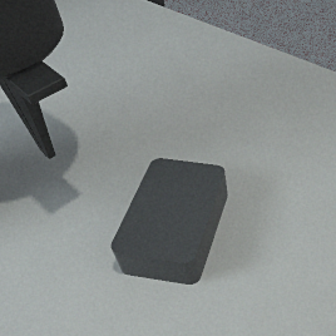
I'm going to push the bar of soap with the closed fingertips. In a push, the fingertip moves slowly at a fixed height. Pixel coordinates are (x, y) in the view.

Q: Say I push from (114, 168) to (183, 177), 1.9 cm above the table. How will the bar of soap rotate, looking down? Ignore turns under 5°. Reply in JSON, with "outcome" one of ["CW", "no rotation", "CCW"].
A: {"outcome": "CW"}

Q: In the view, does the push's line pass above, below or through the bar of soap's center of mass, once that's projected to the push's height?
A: Above it

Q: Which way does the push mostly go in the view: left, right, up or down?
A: right
